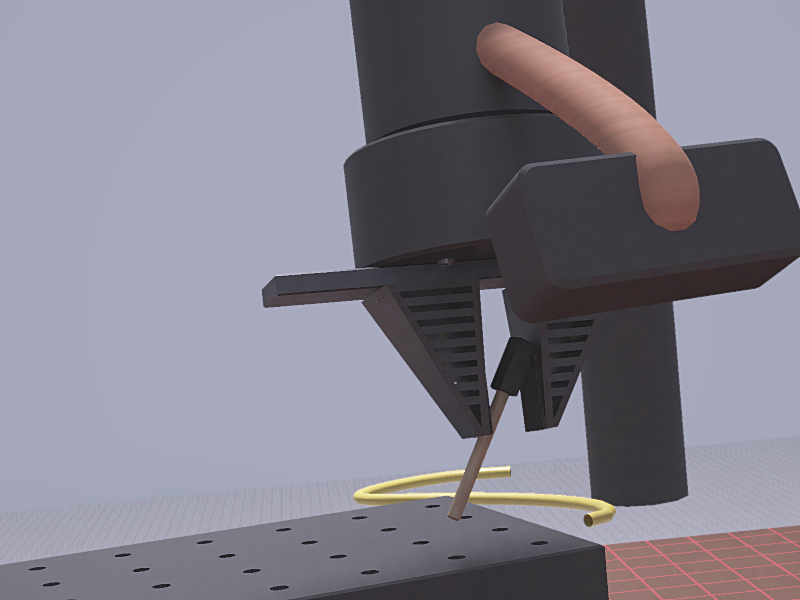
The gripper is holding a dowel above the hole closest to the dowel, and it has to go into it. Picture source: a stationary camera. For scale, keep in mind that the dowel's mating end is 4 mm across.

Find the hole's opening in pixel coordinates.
(456, 557)

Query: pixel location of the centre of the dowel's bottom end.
(452, 519)

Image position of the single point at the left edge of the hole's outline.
(447, 558)

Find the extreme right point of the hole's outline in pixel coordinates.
(465, 556)

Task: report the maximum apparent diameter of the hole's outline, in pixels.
18 px

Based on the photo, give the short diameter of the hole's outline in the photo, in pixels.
4 px

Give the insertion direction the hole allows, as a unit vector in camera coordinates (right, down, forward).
[0.08, 1.00, 0.05]

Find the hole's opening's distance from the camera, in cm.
45.3 cm

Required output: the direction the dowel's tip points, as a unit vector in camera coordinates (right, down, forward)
[-0.37, 0.92, -0.14]

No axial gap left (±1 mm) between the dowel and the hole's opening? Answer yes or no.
No

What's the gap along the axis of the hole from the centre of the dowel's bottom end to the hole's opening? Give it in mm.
11.0 mm

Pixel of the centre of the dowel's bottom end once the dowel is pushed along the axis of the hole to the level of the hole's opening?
(455, 557)

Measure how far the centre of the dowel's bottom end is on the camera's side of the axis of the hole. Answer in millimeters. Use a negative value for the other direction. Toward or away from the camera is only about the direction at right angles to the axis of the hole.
-0.4

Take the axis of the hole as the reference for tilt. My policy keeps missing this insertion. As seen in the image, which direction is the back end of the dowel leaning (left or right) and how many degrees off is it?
Right, 27 degrees

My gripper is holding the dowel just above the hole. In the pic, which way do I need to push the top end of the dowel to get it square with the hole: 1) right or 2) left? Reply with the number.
2

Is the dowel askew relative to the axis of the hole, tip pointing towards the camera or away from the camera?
Towards

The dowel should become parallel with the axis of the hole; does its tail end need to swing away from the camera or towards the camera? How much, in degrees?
Towards, 12°
